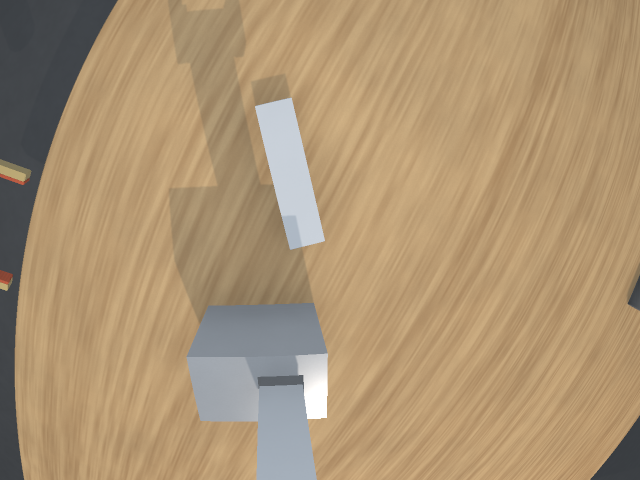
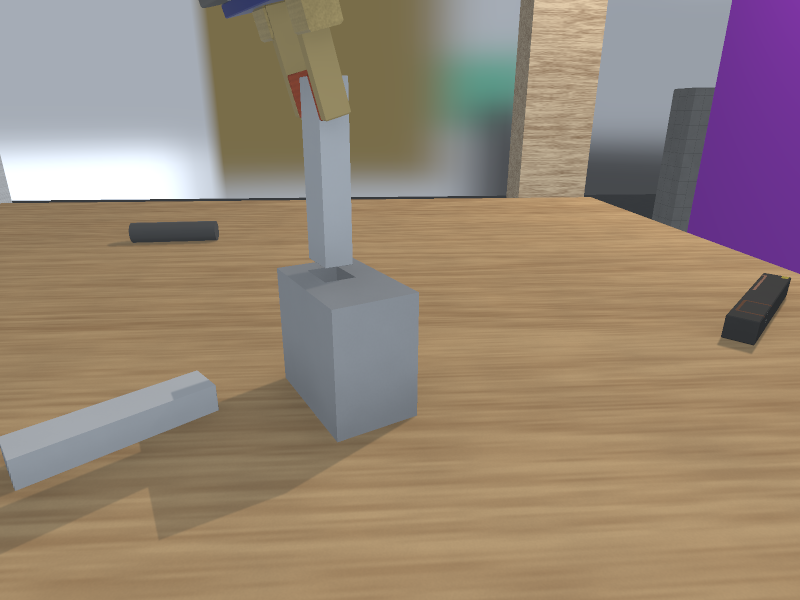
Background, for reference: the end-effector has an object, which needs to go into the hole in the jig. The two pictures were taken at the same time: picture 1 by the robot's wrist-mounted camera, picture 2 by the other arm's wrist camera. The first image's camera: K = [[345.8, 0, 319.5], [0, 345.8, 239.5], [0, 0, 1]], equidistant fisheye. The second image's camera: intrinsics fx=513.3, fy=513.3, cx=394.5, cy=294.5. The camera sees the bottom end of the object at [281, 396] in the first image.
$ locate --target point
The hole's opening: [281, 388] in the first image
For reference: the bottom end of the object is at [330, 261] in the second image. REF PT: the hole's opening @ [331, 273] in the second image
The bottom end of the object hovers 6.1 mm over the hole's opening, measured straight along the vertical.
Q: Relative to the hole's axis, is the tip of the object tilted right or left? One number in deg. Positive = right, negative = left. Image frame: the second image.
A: 0
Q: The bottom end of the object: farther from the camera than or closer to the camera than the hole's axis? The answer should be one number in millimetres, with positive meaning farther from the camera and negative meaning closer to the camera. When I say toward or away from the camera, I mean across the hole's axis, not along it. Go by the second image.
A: 0.0
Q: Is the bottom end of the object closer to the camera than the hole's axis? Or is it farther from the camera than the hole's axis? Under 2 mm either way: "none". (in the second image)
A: none
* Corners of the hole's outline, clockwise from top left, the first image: [257, 376], [303, 374], [304, 399], [260, 401]
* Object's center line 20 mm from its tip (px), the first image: [283, 424]
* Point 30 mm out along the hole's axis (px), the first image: [283, 430]
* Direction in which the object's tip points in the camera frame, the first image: [-0.12, -0.22, 0.97]
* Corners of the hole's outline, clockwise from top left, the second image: [307, 270], [336, 265], [355, 277], [325, 282]
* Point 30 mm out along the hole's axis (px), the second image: [328, 211]
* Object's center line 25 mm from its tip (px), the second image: [328, 209]
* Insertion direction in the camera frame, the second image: [0.00, 0.94, 0.34]
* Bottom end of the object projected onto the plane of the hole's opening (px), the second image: [331, 273]
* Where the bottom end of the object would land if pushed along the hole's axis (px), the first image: [281, 388]
